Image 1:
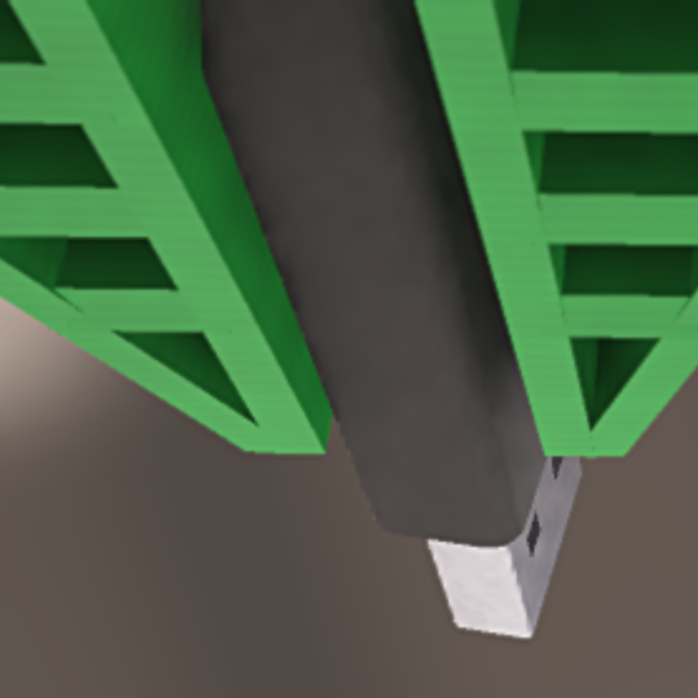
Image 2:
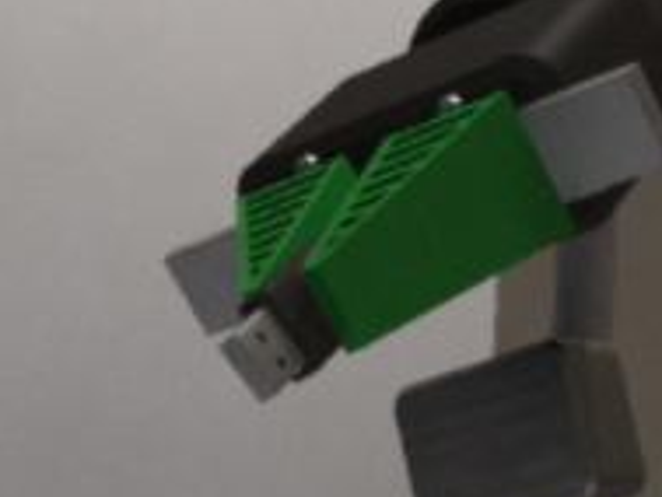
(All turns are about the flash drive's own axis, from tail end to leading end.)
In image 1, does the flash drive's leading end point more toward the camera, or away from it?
away
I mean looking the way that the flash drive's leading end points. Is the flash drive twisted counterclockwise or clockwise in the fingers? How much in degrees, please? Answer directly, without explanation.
10 degrees clockwise
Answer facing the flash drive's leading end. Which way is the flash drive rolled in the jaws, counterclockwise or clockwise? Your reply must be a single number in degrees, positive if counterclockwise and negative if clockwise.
+10
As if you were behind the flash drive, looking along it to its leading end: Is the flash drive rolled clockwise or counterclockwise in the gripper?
clockwise
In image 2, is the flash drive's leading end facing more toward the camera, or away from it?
toward
